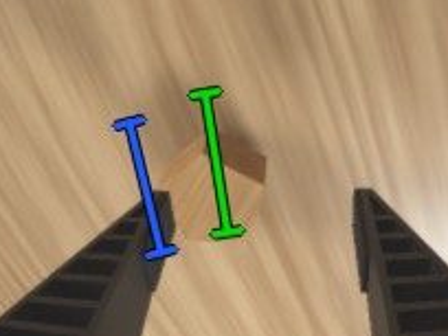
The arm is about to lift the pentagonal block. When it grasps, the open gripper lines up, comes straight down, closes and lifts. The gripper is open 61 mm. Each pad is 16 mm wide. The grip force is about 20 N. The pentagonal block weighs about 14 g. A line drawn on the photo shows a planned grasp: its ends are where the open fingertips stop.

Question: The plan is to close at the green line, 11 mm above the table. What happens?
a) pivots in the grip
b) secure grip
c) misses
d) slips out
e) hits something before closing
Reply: b
